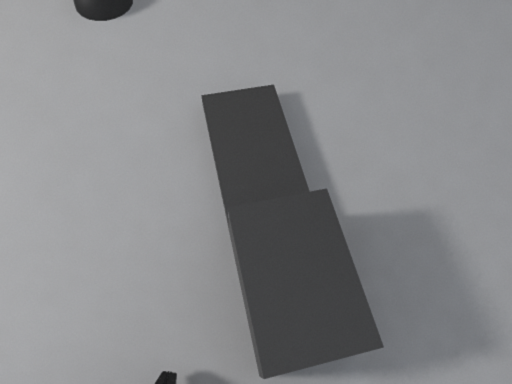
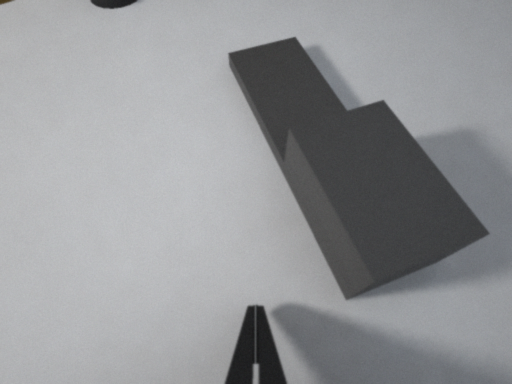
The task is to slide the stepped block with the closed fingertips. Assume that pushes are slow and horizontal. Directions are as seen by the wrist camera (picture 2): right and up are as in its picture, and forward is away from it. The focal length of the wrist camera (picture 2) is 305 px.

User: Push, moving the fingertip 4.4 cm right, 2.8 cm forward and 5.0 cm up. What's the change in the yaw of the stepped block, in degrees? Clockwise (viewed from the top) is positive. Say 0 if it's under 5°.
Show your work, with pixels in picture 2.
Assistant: The push goes from [255, 308] to [340, 190].
In picture 2, it goes mostly up.
The center of mass is at [340, 164]. Projected to the push's height, it's at [336, 173].
The push's line passes right of the center of mass.
Pushing up, right of the center of mass, turns it counterclockwise.
Answer: -10

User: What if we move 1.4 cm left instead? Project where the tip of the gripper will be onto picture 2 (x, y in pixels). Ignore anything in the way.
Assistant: [221, 308]

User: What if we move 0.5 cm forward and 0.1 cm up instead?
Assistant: [255, 302]

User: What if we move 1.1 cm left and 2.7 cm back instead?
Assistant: [221, 339]

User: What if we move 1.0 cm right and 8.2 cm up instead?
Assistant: [278, 116]

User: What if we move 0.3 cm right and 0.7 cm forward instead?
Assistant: [262, 302]
